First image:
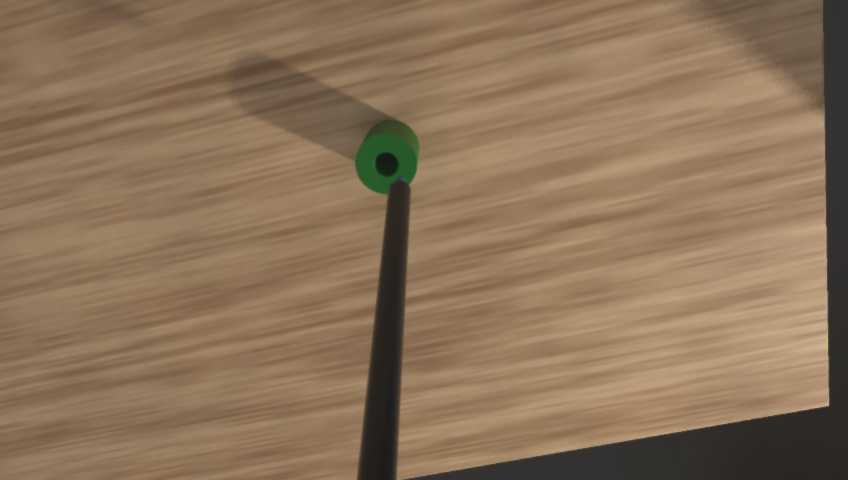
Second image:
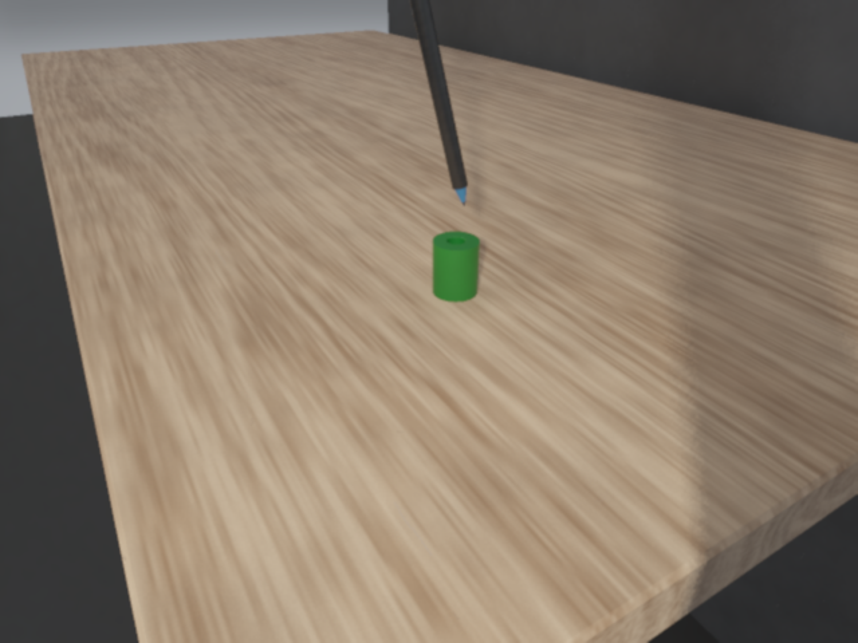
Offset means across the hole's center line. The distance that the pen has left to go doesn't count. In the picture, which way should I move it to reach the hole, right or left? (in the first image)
left
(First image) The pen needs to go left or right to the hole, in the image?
Left
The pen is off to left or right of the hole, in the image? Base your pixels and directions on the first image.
Right
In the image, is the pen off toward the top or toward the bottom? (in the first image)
Top
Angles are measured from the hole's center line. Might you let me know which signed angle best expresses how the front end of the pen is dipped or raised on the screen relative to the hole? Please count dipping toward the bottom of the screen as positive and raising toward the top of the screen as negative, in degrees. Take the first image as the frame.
-14°
